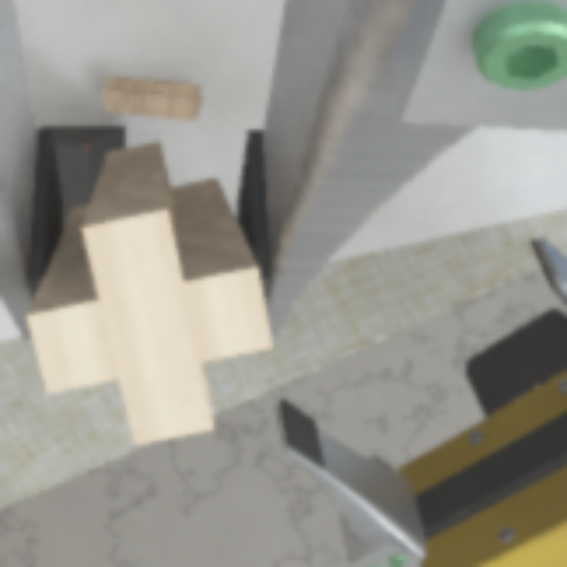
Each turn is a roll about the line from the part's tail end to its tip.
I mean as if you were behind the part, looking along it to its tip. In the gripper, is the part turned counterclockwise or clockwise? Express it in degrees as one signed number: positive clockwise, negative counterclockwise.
-12
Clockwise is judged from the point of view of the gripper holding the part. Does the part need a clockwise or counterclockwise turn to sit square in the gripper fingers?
Clockwise
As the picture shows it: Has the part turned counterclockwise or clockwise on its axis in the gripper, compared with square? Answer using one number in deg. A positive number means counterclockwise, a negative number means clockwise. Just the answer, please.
12
